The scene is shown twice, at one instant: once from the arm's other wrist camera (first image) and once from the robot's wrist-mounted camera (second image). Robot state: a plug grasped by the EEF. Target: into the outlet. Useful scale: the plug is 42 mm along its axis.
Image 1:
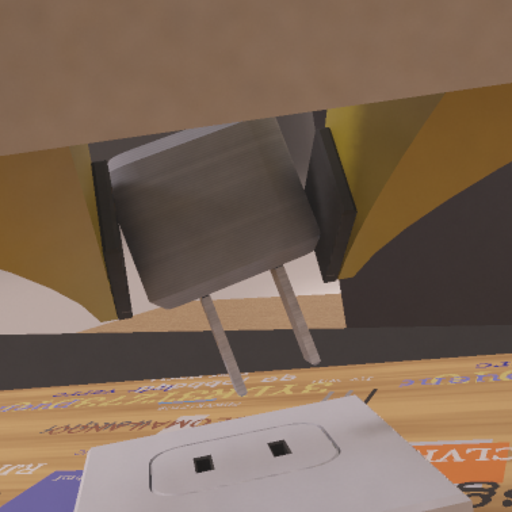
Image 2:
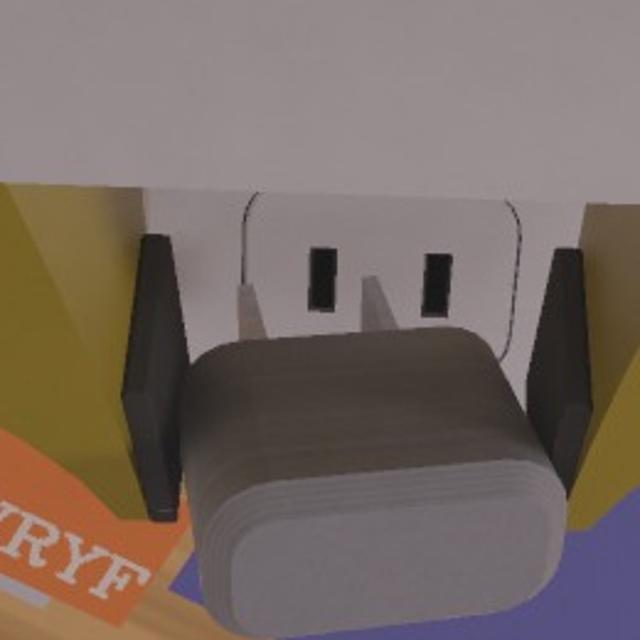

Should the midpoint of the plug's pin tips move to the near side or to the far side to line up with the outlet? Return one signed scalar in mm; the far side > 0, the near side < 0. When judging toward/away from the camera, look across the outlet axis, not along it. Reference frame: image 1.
2.0
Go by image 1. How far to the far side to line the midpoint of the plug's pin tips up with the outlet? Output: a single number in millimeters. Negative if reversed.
2.0
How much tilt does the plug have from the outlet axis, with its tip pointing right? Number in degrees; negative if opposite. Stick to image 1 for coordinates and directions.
12
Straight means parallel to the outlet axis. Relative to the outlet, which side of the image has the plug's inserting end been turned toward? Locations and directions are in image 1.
Right
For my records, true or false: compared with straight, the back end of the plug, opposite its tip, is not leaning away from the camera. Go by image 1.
False
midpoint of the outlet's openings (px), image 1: [241, 455]
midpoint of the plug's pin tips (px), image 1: [277, 377]
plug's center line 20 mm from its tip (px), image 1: [233, 262]
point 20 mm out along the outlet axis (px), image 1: [222, 336]
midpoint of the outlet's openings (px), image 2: [379, 283]
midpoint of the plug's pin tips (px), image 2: [306, 305]
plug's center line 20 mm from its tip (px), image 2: [342, 411]
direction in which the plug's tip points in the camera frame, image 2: [-0.24, -0.50, 0.84]
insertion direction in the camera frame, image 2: [-0.04, -0.44, 0.90]
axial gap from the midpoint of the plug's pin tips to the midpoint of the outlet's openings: 12.2 mm
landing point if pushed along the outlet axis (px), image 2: [312, 257]
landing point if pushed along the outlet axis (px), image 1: [289, 451]
